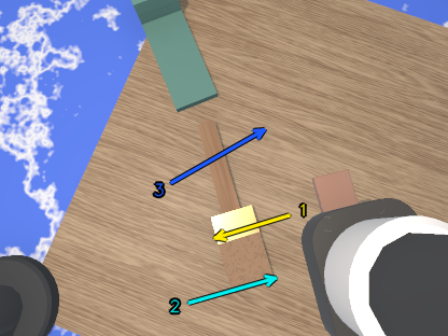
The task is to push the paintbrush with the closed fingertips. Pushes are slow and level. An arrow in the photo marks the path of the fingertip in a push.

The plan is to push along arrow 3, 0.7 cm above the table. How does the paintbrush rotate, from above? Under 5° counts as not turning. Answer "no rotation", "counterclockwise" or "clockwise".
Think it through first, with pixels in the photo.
The push goes from (171, 182) to (263, 130).
In the photo, it goes mostly right.
The center of mass is at (232, 214).
The push's line passes above the center of mass.
Pushing right, above the center of mass, turns it clockwise.
Answer: clockwise
